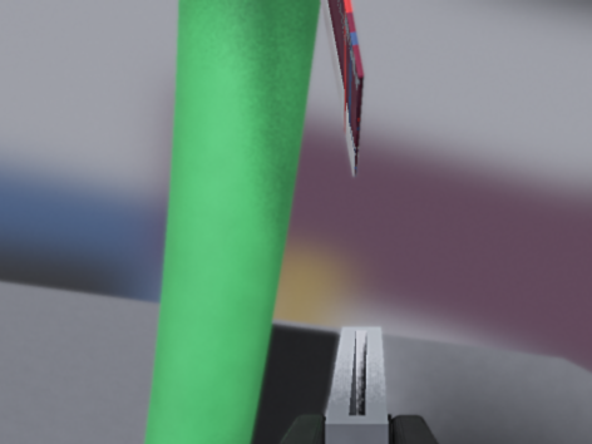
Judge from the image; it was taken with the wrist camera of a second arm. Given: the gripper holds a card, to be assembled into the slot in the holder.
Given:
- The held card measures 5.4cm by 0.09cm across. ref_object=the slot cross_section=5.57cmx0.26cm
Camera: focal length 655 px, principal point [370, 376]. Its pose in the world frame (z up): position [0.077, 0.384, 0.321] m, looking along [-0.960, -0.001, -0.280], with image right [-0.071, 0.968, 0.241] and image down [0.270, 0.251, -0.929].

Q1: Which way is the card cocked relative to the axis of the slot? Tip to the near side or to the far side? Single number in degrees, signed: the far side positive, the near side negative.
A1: -15
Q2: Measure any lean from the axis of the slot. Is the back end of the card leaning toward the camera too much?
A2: No
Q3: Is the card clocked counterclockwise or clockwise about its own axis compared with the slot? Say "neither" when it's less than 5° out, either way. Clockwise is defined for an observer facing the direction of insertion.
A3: neither
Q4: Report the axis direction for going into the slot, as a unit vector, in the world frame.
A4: [-0.04, 0.24, -0.97]
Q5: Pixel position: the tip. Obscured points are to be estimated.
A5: [357, 138]
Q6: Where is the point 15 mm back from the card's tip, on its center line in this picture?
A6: [342, 55]
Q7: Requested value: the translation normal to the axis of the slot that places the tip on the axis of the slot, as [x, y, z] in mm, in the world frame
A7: [2.9, 0.5, 0.0]
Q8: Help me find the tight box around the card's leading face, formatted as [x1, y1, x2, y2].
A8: [353, 80, 364, 176]
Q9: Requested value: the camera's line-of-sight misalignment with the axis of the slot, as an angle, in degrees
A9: 73
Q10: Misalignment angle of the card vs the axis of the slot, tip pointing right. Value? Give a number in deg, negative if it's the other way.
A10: 10
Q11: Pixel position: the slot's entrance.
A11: [359, 364]
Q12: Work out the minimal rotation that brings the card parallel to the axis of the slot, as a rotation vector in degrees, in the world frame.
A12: [-12, 13, 4]
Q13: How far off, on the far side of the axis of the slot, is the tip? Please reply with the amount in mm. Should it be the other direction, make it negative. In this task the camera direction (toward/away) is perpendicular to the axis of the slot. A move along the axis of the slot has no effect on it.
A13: 2.9
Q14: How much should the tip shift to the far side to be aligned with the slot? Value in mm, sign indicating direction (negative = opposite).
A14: -2.9
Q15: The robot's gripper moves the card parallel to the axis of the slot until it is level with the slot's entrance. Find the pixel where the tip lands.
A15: [358, 359]
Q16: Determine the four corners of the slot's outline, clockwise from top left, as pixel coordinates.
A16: [355, 330], [367, 330], [365, 415], [348, 415]
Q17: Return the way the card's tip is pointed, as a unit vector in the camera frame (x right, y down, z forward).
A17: [0.18, 0.98, 0.05]
